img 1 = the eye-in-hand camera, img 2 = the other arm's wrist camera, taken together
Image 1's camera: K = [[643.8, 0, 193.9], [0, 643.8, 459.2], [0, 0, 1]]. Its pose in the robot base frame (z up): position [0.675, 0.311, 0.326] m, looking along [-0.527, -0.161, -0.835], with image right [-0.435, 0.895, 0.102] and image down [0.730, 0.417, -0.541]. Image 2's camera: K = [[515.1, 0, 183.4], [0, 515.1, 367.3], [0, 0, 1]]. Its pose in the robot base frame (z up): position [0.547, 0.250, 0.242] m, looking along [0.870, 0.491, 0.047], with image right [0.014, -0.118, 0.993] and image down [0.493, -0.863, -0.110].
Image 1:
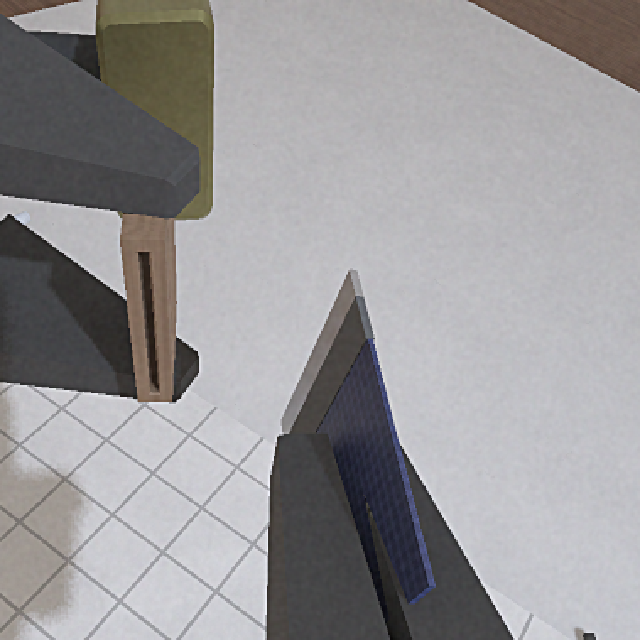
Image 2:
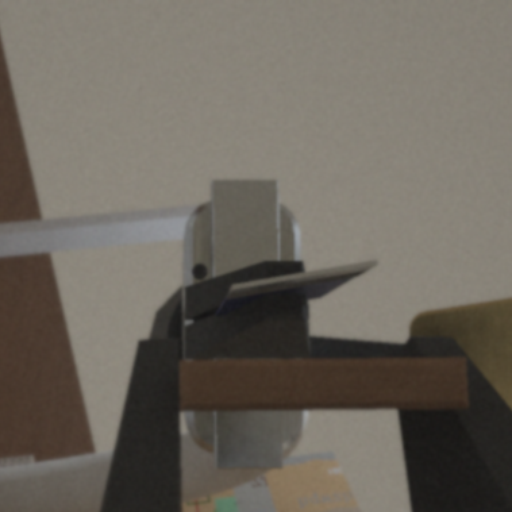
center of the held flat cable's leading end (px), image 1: (313, 355)
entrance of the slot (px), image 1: (149, 332)
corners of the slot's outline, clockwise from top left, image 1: (137, 253), (148, 254), (158, 393), (150, 393)
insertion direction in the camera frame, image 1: [0.02, -0.83, 0.56]
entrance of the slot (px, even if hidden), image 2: (280, 392)
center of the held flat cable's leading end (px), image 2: (305, 274)
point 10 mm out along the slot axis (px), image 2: (268, 394)
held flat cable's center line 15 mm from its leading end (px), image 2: (286, 290)
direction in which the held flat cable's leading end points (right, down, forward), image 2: [0.02, -0.04, -1.00]
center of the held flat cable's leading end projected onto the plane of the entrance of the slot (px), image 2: (323, 256)
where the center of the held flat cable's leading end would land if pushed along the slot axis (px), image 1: (306, 294)
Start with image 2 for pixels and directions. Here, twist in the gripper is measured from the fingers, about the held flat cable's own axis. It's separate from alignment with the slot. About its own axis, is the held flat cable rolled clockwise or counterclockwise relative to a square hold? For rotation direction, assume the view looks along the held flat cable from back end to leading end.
clockwise
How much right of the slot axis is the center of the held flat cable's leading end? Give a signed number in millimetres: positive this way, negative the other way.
7.0
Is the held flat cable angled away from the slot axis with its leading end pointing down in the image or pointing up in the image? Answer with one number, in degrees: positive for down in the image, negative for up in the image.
3
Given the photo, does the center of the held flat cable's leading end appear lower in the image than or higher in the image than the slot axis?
higher
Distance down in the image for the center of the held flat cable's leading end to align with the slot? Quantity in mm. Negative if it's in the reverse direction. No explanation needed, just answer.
21.1
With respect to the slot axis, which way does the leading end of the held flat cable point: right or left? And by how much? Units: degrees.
0°
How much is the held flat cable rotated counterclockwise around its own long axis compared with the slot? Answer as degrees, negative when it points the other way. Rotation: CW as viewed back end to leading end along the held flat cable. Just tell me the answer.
-10
